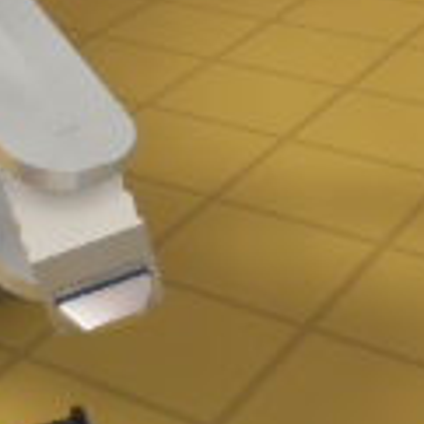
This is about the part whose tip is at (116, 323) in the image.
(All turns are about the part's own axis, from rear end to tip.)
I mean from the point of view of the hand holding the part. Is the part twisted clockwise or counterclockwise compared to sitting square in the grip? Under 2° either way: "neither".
clockwise

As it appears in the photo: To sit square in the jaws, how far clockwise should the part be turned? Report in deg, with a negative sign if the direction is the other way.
+19

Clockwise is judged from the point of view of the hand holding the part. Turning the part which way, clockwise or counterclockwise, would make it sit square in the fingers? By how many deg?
counterclockwise, 19°
